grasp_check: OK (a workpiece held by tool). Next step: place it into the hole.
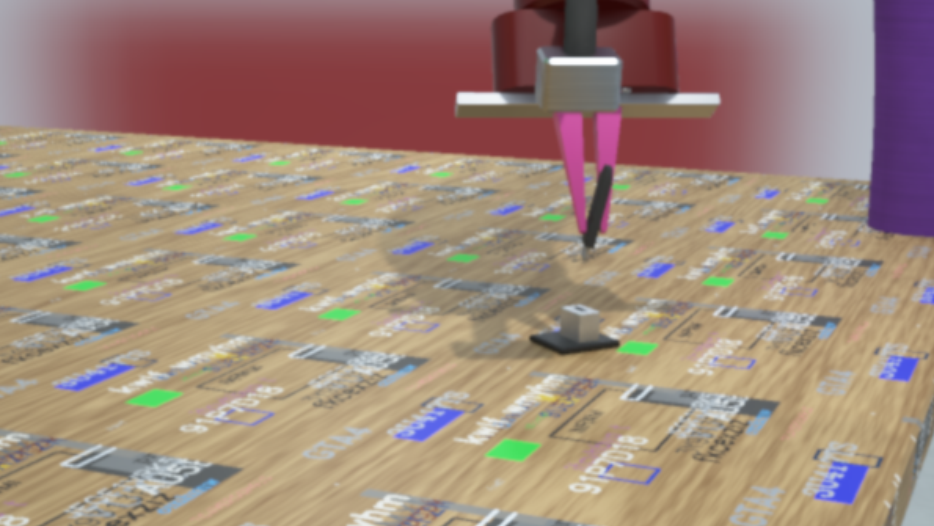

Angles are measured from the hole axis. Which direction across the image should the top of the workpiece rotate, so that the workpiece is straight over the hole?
Left
